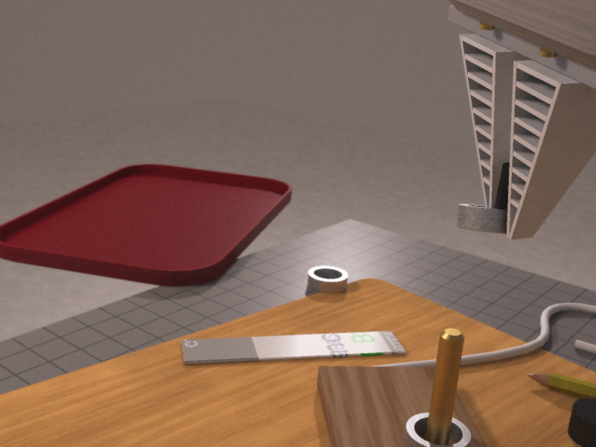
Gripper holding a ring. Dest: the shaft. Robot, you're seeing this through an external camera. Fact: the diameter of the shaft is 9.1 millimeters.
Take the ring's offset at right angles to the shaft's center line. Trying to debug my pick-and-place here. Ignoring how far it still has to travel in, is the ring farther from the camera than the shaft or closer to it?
Farther

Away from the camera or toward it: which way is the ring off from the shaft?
away

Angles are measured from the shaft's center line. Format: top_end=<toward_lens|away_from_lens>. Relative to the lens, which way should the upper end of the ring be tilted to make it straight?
top_end=toward_lens

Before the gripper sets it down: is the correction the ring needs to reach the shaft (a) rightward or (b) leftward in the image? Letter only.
b

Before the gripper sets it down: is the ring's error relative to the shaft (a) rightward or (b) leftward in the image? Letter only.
a

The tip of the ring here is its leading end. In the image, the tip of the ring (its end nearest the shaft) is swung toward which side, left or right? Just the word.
right
